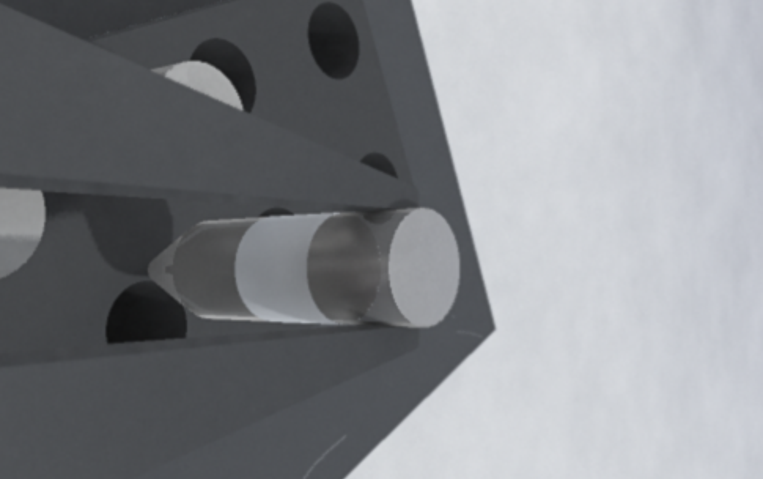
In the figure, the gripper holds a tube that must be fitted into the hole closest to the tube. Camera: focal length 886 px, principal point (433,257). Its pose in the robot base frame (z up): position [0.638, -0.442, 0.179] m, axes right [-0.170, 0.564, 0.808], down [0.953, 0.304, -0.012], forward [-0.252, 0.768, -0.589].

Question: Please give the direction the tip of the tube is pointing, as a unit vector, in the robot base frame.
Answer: [0.00, 0.00, -1.00]

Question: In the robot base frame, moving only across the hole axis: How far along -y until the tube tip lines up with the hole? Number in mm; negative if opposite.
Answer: -2.6

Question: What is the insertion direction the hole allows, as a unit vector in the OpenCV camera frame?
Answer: [-0.81, 0.01, 0.59]

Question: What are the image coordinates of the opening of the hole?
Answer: (148,328)

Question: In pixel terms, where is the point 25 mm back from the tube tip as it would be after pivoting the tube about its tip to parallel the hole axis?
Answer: (254,269)

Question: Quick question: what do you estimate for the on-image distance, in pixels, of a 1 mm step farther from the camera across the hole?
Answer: 4.7

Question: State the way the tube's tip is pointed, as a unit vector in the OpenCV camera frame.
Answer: [-0.81, 0.01, 0.59]

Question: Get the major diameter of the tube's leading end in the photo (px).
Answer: 23

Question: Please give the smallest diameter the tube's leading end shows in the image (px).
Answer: 19

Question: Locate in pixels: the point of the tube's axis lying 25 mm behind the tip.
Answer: (254,269)

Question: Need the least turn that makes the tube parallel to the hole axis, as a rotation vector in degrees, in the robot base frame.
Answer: [0, 0, 0]

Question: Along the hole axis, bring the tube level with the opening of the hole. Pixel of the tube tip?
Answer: (150,270)

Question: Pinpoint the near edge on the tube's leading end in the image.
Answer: (148,269)

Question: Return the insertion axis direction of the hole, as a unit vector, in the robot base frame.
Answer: [0.00, 0.00, -1.00]

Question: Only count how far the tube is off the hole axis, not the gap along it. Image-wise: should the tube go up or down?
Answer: Down

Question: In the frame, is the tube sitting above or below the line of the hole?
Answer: Above

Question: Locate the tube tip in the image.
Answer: (157,270)

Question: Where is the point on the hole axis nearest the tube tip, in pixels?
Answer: (155,328)

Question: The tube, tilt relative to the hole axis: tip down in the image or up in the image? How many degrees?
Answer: 0°

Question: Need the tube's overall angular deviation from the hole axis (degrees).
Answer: 0
